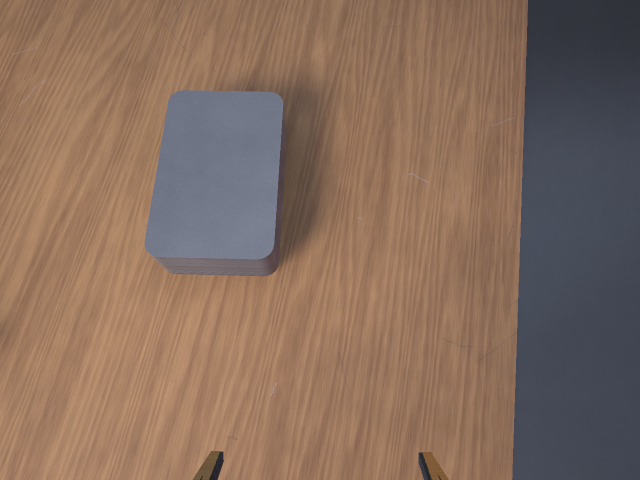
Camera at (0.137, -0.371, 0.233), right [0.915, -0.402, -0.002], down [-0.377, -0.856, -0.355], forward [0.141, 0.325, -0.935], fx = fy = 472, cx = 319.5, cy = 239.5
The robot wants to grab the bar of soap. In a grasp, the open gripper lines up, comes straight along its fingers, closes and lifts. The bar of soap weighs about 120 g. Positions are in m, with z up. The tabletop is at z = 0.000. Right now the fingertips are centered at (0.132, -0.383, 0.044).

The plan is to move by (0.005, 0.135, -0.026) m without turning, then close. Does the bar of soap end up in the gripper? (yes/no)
yes
